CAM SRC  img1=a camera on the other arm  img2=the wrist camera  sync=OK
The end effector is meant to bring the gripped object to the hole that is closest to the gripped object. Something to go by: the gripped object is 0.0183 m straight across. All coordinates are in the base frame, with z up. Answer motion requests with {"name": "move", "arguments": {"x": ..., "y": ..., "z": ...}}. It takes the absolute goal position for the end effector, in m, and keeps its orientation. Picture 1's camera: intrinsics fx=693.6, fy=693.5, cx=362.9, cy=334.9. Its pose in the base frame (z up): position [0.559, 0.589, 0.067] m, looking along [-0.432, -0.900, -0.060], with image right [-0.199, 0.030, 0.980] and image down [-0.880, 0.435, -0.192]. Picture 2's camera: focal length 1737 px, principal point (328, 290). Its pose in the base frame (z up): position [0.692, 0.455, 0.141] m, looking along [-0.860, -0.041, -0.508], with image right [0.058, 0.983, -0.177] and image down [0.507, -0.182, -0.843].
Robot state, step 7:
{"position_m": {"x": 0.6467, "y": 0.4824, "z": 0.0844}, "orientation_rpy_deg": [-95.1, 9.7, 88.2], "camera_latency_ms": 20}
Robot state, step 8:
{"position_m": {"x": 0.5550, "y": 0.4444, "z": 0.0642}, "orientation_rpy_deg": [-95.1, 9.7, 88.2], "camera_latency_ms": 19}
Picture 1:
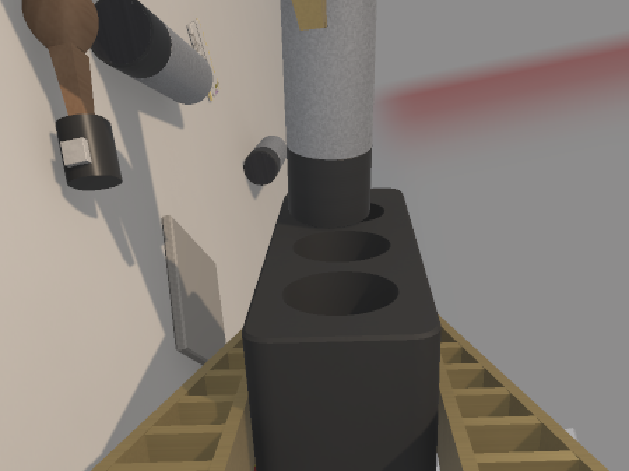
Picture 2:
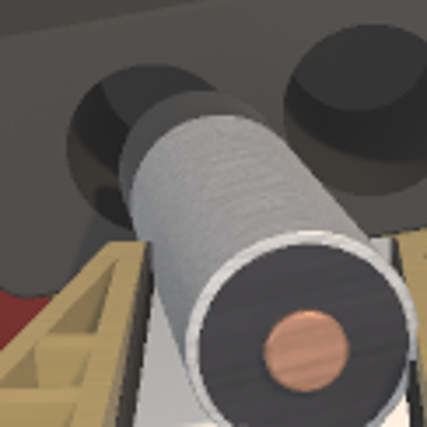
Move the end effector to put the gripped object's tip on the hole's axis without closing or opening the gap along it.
{"name": "move", "arguments": {"x": 0.5545, "y": 0.4396, "z": 0.0670}}
